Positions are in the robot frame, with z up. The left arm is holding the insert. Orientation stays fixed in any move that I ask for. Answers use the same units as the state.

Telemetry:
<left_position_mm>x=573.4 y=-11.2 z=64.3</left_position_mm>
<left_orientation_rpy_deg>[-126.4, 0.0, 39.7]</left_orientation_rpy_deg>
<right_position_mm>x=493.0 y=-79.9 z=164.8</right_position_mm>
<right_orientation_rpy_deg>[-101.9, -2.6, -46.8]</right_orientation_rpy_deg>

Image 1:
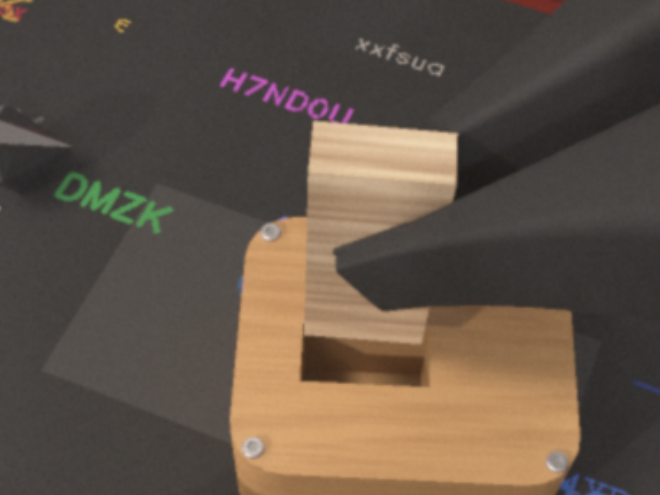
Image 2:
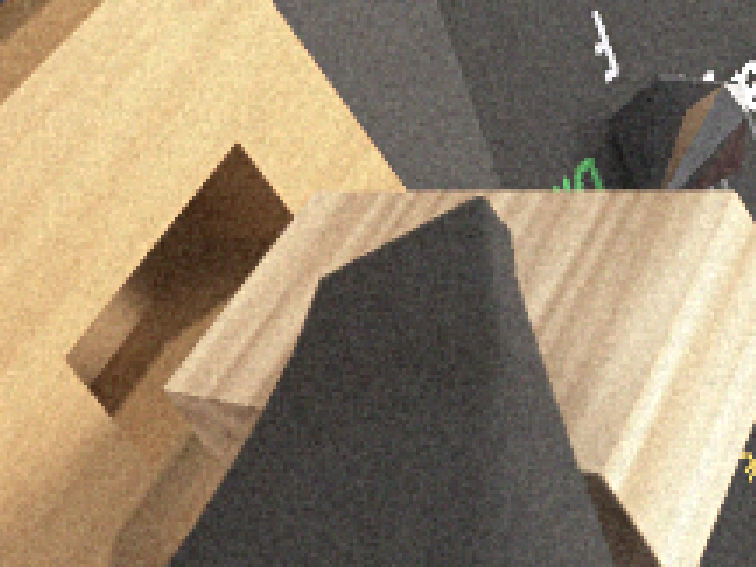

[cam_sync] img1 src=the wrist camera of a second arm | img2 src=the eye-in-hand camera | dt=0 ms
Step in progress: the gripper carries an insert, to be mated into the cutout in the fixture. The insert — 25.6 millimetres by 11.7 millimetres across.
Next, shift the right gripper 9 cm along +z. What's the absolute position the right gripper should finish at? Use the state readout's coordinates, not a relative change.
x=493.0 y=-79.9 z=254.8
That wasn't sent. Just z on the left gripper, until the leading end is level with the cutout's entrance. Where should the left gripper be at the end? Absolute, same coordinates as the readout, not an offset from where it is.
x=573.4 y=-11.2 z=56.6
